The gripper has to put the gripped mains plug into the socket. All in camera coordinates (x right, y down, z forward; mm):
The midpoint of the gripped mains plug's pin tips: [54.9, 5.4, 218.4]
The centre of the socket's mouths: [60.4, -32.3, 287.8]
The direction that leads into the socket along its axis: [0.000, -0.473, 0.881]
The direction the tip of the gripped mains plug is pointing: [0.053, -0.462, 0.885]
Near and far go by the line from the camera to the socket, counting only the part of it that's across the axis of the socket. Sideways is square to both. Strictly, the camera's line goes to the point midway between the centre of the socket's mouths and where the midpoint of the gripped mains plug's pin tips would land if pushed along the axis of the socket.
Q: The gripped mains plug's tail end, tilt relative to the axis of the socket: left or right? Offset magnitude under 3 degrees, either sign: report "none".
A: none
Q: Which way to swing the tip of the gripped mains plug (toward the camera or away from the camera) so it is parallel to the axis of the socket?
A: Toward
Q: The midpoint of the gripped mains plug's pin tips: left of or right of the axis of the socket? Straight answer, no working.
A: Left
